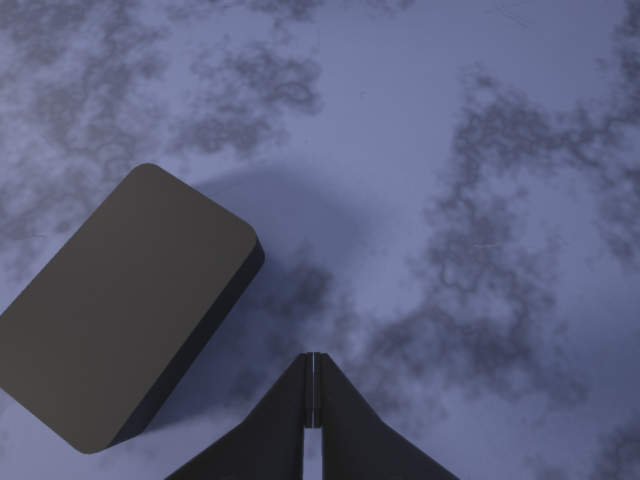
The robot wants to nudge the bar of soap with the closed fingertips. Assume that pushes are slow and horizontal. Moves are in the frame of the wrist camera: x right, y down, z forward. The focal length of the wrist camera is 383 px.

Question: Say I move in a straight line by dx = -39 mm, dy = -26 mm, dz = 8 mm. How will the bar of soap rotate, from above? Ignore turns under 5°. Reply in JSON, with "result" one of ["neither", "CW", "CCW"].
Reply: {"result": "CCW"}
